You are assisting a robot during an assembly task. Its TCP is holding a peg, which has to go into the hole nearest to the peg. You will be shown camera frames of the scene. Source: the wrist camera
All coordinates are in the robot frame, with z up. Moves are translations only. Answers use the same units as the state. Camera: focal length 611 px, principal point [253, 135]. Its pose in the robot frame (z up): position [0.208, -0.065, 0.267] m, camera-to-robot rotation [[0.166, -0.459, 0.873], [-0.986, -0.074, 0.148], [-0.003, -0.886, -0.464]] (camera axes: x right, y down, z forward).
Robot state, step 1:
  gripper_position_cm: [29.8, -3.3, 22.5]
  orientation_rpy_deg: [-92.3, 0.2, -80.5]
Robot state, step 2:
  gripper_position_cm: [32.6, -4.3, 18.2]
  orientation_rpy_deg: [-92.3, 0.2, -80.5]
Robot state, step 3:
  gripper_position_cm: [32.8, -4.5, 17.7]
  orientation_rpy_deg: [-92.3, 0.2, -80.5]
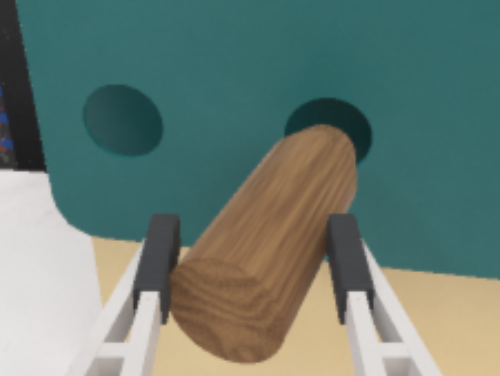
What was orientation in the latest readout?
[-92.3, 0.2, -80.5]
